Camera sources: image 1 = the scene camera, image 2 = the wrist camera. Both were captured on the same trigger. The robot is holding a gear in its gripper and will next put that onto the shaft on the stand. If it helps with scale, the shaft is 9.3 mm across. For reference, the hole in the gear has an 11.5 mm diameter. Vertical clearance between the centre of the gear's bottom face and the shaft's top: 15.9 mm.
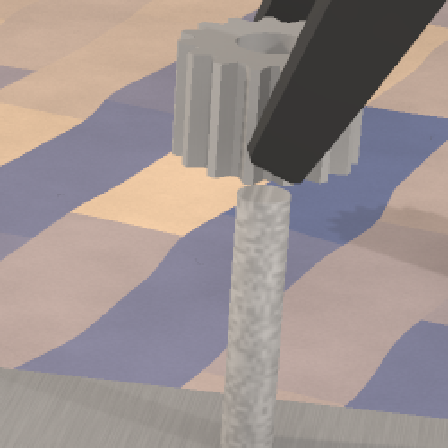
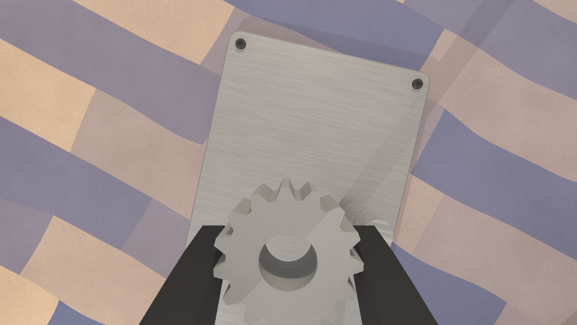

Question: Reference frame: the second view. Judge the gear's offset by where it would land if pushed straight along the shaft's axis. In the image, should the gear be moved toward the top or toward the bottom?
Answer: Bottom
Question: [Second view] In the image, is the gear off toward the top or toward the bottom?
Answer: Top
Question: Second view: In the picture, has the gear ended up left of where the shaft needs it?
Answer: Yes
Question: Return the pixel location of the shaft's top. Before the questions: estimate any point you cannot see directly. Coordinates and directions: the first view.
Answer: (264, 193)
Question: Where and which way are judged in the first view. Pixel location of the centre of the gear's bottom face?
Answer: (264, 154)
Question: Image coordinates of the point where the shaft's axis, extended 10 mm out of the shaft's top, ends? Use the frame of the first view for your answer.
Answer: (267, 138)
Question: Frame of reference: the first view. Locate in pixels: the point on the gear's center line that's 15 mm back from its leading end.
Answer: (271, 62)
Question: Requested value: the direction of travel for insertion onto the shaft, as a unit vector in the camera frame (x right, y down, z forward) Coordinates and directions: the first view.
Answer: [-0.03, 0.92, 0.39]
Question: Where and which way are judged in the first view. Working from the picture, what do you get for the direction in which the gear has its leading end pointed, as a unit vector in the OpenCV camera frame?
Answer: [-0.03, 0.92, 0.40]
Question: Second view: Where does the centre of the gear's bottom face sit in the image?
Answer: (288, 238)
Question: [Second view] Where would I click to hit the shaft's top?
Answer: (377, 235)
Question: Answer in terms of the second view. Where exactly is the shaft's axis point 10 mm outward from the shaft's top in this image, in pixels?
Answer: (386, 245)
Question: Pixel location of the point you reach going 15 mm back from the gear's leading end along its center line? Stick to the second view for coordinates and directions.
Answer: (288, 257)
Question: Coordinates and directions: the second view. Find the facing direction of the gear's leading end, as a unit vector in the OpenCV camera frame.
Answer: [0.00, -0.05, 1.00]
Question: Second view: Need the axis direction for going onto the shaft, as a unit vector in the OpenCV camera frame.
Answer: [0.00, -0.05, 1.00]
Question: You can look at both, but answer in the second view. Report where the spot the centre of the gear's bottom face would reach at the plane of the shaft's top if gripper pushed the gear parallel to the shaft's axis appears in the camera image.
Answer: (288, 224)
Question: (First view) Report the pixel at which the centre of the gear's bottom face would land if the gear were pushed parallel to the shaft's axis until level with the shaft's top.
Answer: (258, 248)
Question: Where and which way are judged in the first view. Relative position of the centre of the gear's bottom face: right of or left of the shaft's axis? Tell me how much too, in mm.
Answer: Left, 0.3 mm
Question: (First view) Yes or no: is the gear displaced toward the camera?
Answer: Yes
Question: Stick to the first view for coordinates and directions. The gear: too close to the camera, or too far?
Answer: Too close
